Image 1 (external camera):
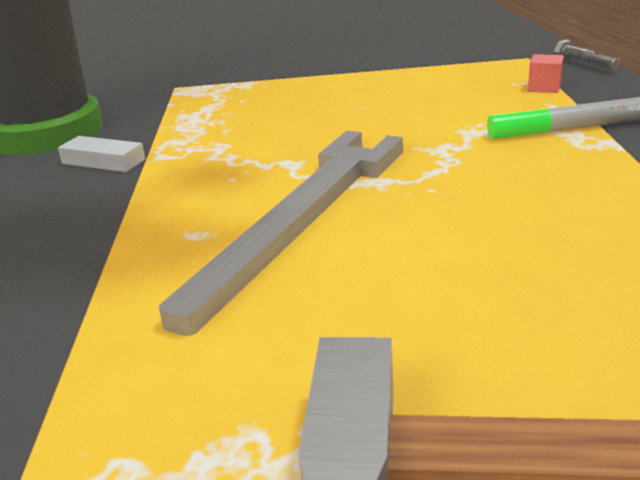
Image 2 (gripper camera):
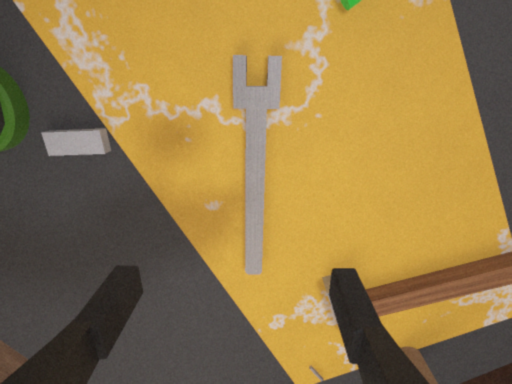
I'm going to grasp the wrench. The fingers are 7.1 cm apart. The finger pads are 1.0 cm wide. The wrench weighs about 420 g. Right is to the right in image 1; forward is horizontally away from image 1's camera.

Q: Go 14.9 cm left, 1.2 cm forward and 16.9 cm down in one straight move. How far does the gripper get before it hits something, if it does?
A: All the way
